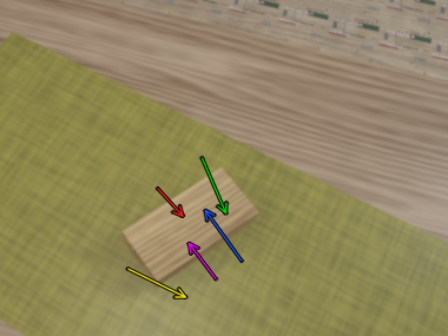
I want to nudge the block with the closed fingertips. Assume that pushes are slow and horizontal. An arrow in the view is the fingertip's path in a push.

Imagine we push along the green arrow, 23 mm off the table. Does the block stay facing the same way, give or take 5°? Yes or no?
No

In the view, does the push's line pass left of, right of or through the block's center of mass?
Right of it

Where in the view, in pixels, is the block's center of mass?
[189, 226]

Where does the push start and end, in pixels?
From [201, 157] to [225, 213]
